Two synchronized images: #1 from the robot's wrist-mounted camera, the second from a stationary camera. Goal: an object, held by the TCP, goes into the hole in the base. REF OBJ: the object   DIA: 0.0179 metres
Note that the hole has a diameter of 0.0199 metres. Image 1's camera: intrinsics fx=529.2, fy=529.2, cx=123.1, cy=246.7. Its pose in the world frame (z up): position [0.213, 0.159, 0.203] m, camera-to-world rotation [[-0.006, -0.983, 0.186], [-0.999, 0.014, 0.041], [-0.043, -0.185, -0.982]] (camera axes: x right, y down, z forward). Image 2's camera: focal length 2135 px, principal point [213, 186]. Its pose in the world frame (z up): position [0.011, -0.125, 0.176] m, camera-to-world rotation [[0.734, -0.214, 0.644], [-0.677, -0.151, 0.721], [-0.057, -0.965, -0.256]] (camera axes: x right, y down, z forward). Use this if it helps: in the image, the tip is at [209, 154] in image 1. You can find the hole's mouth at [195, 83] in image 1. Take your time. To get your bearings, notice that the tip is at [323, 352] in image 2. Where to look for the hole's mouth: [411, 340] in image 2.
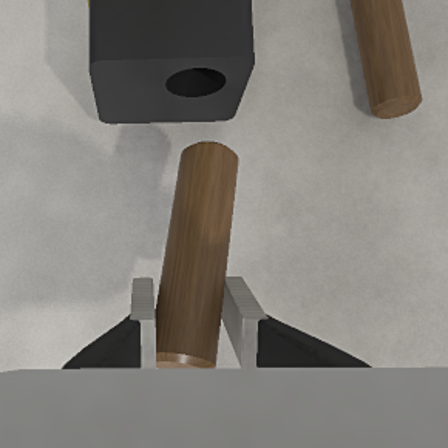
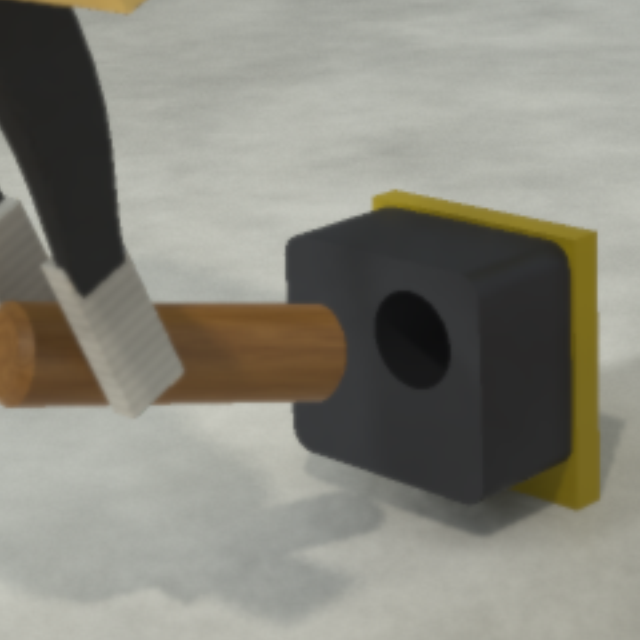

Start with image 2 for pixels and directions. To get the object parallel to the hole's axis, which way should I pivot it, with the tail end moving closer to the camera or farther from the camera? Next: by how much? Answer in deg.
Closer, 3 degrees
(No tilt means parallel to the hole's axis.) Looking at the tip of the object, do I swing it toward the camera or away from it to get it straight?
Away
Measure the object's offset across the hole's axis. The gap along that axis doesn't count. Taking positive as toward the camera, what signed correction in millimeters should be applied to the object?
-5.3 mm
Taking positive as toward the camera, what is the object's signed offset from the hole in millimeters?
+5.3 mm
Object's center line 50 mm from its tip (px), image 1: [189, 307]
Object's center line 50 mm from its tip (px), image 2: [87, 353]
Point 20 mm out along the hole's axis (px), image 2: [339, 367]
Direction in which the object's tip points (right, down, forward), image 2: [0.83, 0.04, 0.55]
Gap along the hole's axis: 0.0271 m
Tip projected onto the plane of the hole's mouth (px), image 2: [422, 315]
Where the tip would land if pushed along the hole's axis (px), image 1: [206, 74]
